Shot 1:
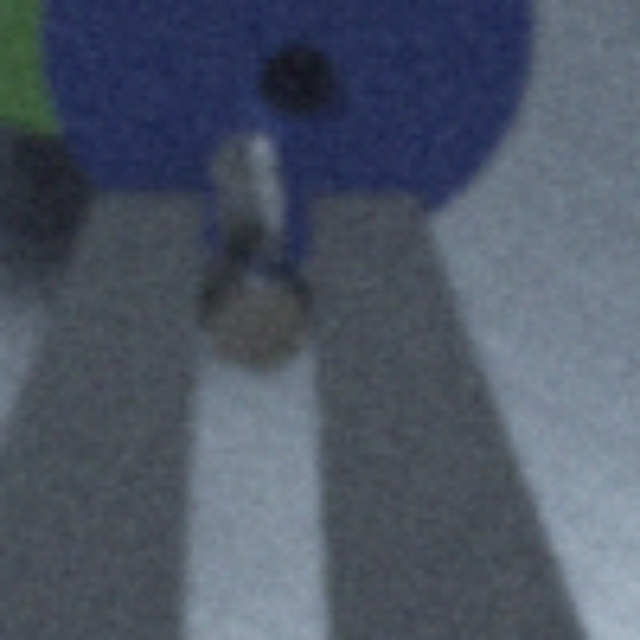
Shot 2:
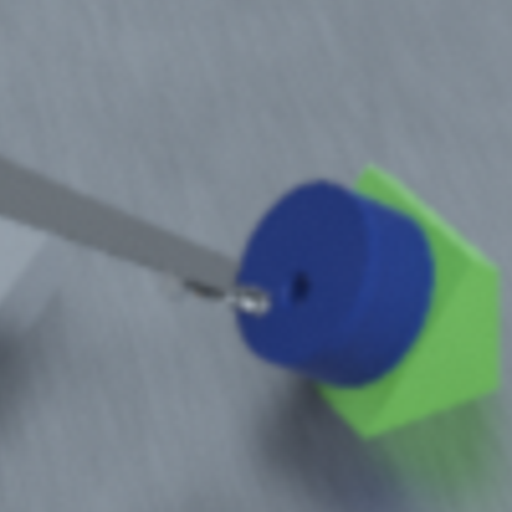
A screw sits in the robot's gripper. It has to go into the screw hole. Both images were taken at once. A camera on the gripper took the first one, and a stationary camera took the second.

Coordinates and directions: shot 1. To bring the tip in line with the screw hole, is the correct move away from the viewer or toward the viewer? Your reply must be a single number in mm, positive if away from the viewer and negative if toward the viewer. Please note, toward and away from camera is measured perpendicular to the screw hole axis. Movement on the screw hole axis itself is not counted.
-3
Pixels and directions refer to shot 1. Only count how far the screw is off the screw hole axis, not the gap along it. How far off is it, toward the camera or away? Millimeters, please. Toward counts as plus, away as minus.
-3 mm
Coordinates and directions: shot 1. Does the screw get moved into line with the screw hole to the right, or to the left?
right
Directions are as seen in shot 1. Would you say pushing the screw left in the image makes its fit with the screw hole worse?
Yes
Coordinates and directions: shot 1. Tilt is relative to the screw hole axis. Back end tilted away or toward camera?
away
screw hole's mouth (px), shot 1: (296, 90)
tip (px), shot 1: (245, 162)
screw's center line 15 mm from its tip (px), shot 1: (255, 285)
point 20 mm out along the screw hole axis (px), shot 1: (319, 228)
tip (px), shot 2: (262, 303)
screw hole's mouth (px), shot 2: (295, 290)
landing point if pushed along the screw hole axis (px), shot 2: (274, 307)
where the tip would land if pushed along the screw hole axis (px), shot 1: (243, 143)
